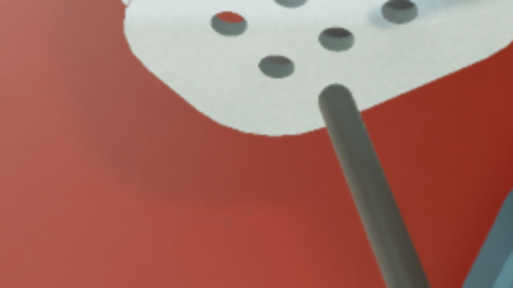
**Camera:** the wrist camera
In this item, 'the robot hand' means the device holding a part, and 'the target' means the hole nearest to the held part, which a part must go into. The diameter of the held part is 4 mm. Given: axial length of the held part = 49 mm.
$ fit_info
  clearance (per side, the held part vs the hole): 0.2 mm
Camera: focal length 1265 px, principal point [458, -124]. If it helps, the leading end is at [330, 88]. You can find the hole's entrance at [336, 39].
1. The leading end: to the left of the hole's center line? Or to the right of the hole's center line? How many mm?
0 mm
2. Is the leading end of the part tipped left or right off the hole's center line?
Left
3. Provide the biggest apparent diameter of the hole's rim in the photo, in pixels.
37
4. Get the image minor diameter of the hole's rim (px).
25
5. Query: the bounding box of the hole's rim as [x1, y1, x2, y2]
[318, 27, 355, 51]
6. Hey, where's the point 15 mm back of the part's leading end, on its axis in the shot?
[371, 192]
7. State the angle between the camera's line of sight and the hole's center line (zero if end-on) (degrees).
48
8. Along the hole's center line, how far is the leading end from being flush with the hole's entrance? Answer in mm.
7 mm
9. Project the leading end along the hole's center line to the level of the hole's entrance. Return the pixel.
[335, 39]
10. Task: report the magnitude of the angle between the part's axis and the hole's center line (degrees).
21
